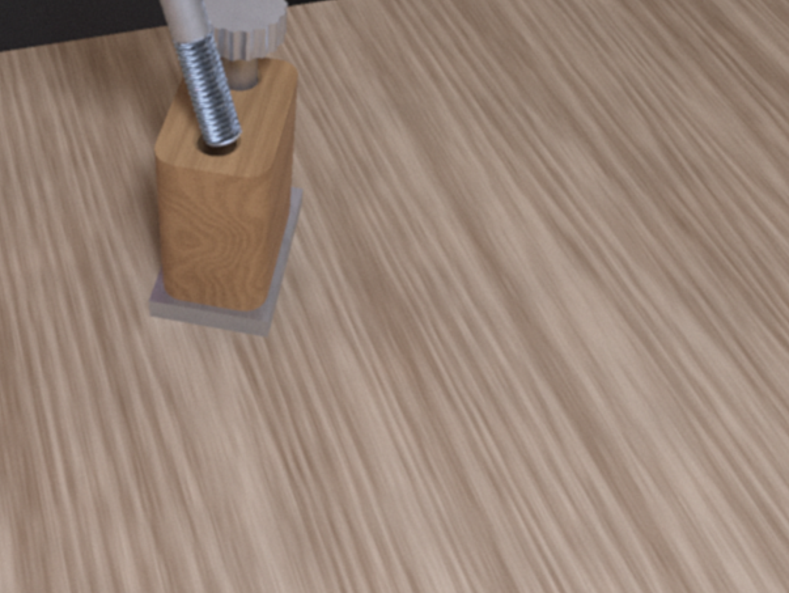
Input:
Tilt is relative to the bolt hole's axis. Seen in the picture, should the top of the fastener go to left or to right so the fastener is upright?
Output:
right
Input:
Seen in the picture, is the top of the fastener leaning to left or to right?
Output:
left
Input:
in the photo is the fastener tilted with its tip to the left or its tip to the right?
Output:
right
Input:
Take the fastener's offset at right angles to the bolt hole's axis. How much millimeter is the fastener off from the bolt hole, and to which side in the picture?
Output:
3 mm to the right
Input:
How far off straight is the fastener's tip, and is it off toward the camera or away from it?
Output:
14°, toward the camera
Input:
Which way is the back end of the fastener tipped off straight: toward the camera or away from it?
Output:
The back end is tipped away from the camera.
